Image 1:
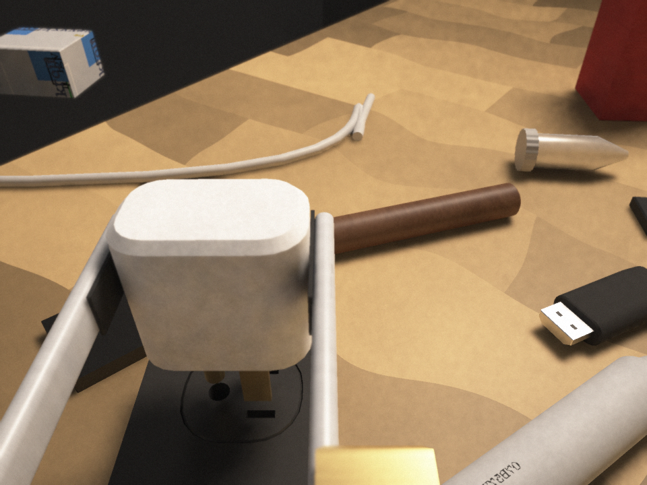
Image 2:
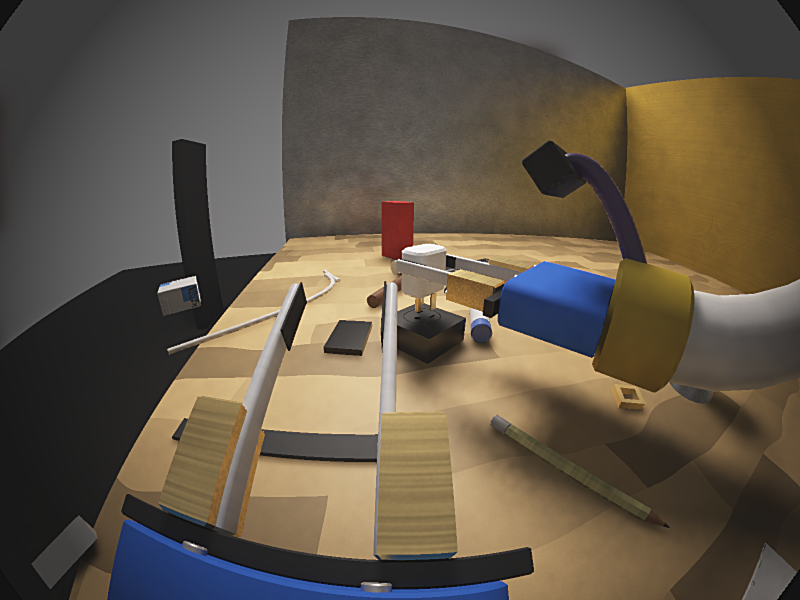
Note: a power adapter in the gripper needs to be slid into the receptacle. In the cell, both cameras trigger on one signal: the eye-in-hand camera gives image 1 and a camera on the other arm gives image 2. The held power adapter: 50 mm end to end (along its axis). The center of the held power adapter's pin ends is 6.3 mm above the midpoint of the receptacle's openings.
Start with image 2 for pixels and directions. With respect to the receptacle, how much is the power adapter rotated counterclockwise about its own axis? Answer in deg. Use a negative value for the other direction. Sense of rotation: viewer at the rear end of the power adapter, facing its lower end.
0.0
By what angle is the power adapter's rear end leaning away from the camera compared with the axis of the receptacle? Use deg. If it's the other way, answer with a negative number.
-0.1
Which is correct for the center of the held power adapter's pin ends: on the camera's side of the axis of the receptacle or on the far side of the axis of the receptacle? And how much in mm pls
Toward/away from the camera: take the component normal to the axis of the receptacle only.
0.1 mm to the camera's side
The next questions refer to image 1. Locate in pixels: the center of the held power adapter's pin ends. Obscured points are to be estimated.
(239, 376)
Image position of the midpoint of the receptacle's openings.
(242, 391)
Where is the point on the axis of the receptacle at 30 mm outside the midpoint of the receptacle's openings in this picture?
(228, 307)
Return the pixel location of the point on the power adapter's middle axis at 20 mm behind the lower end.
(229, 320)
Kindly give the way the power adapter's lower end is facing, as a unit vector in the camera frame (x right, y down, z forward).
[0.01, 0.78, 0.63]
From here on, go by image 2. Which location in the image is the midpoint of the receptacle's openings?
(422, 315)
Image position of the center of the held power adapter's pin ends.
(422, 308)
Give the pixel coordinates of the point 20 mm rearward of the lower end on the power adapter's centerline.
(423, 285)
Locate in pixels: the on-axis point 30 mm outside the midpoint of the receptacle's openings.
(423, 281)
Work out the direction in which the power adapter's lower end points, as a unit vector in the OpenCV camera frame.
[-0.01, 0.93, 0.38]
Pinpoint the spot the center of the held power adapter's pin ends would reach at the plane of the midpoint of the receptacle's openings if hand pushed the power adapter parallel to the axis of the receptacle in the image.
(422, 316)
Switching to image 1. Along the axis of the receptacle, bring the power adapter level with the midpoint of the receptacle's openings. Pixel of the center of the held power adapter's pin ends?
(242, 392)
